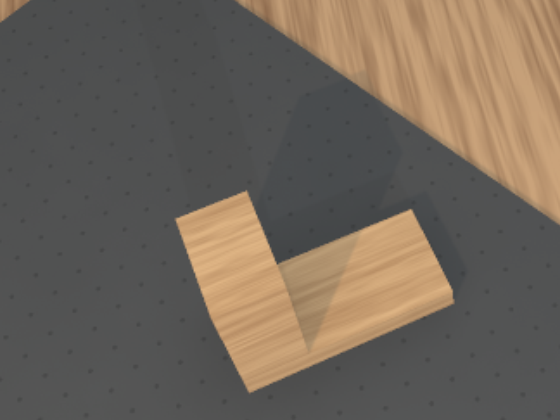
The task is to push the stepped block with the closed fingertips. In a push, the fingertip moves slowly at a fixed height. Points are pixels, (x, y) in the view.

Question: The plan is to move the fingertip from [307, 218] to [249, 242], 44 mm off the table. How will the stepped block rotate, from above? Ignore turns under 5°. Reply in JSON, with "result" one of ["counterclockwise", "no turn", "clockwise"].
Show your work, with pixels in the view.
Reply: In the view, it goes mostly left.
The center of mass is at [281, 292]. Projected to the push's height, it's at [274, 273].
The push's line passes above the center of mass.
Pushing left, above the center of mass, turns it counterclockwise.
Answer: {"result": "counterclockwise"}
